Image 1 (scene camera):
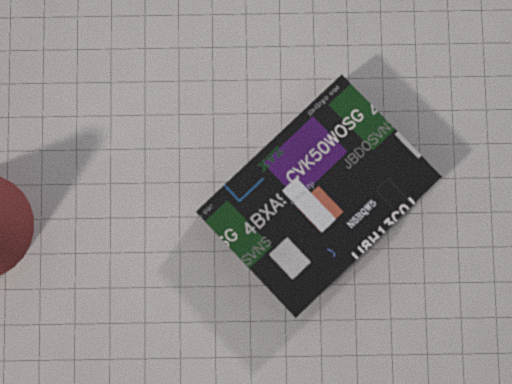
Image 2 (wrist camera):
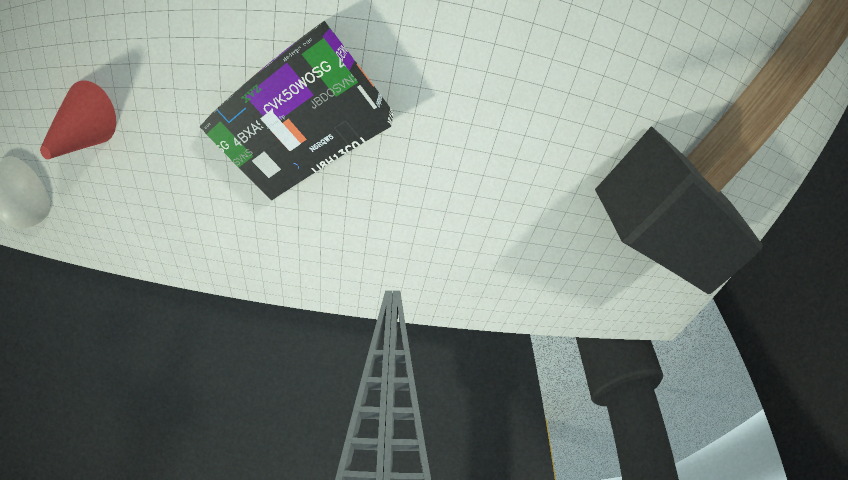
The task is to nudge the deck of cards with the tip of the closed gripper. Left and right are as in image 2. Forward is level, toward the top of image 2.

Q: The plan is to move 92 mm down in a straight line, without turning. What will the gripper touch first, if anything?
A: Nothing
